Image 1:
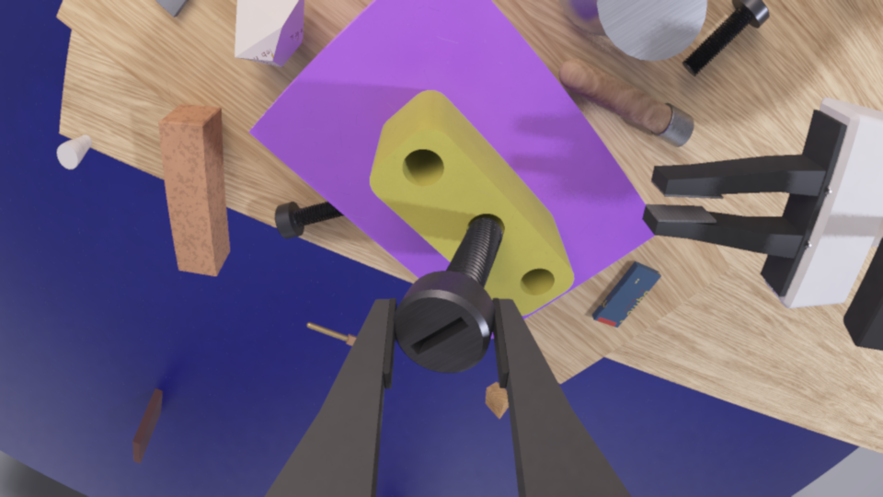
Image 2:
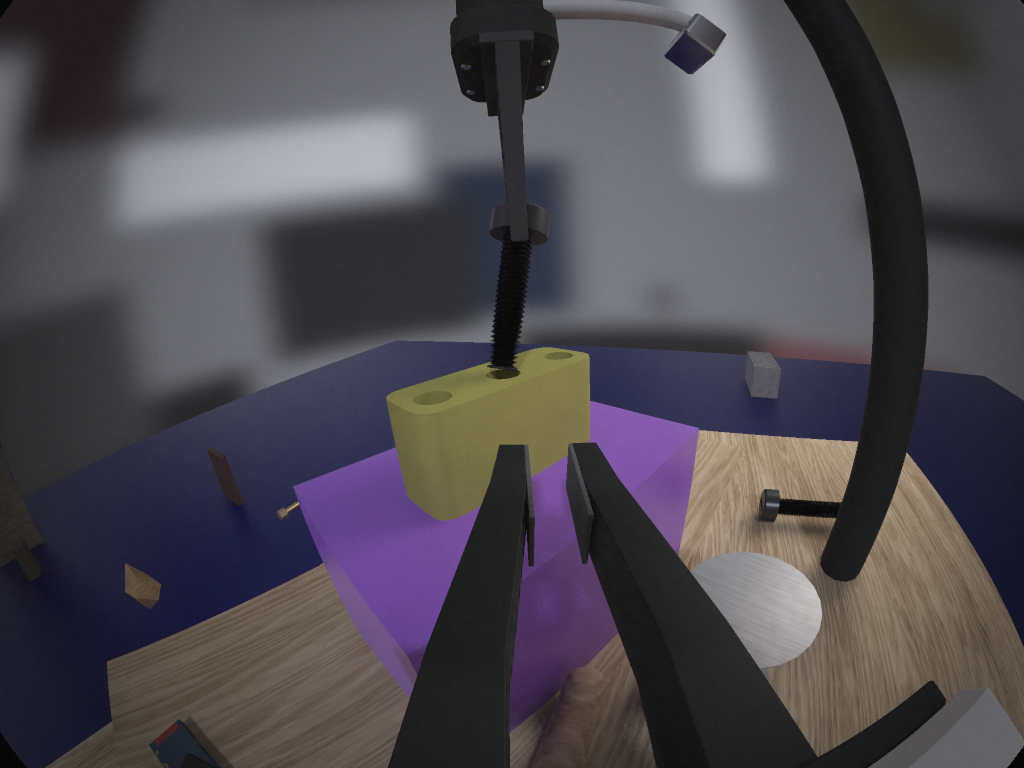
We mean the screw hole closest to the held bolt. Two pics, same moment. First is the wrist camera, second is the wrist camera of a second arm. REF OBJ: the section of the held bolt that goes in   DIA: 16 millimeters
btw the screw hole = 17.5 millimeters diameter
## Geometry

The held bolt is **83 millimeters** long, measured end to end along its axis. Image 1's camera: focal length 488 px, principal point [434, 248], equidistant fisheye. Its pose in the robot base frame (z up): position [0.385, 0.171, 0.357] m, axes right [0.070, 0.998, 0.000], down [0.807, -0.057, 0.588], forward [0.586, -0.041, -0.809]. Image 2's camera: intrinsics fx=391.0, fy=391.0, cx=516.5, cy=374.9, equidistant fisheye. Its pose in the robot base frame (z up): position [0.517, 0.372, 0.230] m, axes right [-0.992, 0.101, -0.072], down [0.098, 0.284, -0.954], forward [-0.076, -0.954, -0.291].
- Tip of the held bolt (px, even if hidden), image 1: [485, 233]
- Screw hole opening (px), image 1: [485, 229]
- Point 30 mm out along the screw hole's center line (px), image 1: [491, 271]
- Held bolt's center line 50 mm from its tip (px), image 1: [462, 285]
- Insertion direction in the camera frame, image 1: [0.00, -0.59, 0.81]
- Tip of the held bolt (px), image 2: [502, 369]
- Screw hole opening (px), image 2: [503, 373]
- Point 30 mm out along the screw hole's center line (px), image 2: [498, 314]
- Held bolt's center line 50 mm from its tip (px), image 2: [514, 271]
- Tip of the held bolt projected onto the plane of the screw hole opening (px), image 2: [502, 373]
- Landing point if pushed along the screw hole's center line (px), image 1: [485, 230]

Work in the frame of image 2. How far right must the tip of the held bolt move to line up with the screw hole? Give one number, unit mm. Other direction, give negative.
0.3

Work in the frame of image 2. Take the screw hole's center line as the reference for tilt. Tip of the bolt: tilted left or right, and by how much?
Left by 12°

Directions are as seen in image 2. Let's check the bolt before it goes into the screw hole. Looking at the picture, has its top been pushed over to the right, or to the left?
Right

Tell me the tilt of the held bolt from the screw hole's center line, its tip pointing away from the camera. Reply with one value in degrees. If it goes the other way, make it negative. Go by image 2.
-15

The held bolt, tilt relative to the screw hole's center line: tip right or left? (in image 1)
Right
